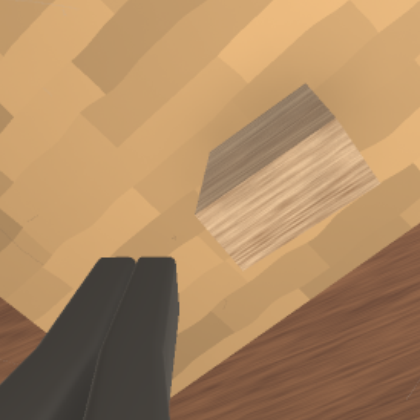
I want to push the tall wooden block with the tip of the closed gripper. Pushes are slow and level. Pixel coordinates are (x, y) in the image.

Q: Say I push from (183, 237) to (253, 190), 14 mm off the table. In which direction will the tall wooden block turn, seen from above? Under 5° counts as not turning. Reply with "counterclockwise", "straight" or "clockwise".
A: counterclockwise
